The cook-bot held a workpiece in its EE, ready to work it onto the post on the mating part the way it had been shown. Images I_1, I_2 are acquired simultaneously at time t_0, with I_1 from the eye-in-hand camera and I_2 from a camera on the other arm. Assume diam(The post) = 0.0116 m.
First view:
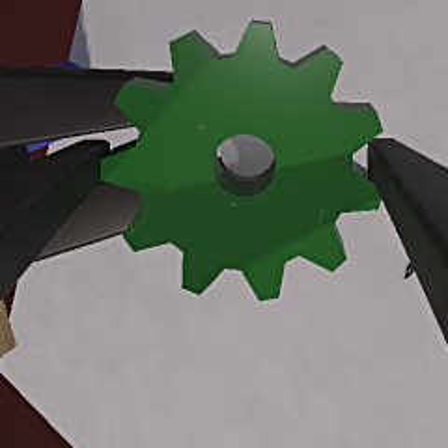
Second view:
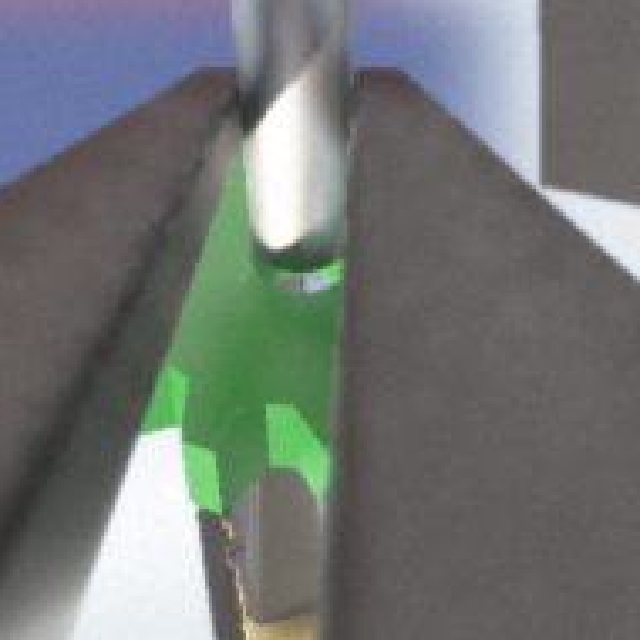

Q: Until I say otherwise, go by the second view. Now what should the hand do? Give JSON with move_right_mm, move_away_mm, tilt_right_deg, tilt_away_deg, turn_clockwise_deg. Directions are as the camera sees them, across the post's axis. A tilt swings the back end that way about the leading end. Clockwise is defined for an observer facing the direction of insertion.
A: {"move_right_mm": 0.0, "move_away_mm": 0.0, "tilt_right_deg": 0, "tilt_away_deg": 0, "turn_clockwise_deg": 0}
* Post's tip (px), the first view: (247, 148)
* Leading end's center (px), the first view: (247, 152)
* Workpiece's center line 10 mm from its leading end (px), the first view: (244, 165)
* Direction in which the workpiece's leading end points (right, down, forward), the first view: [-0.02, -0.12, 0.99]
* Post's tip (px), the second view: (302, 232)
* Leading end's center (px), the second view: (303, 251)
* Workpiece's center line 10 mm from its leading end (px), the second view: (305, 309)
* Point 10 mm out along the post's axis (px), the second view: (305, 292)
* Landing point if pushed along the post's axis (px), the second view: (302, 232)
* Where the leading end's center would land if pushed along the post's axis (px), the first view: (247, 148)
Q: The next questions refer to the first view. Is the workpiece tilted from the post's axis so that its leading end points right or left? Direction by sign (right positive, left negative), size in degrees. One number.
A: 0
